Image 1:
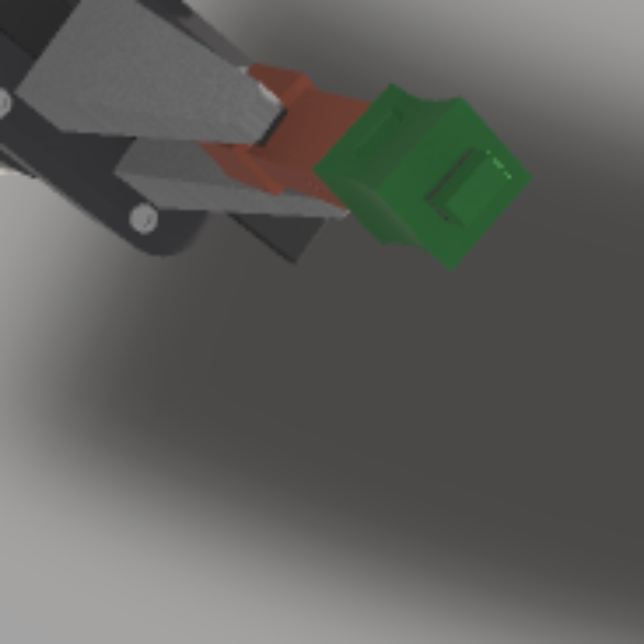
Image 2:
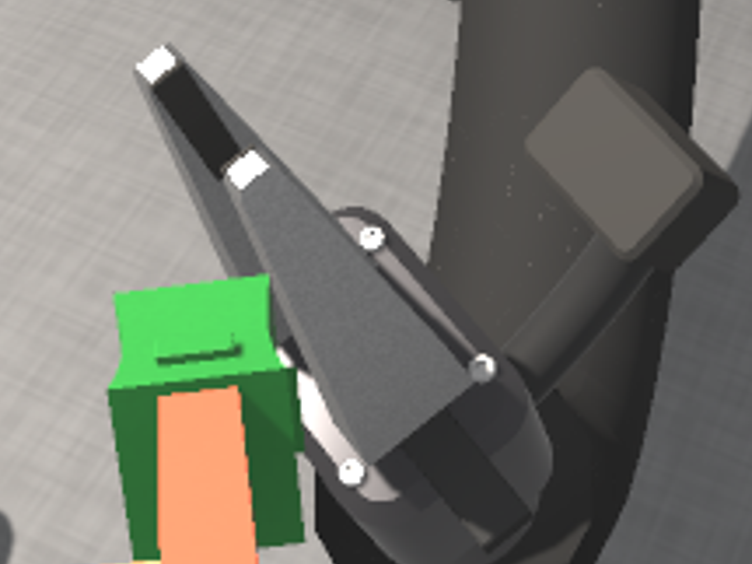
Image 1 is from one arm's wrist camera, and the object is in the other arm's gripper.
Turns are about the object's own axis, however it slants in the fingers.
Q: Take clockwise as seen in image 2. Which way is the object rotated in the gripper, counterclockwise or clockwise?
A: Counterclockwise
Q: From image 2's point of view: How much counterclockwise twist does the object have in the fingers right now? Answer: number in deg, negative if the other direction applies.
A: 7.7
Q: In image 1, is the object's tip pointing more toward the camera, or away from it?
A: Toward
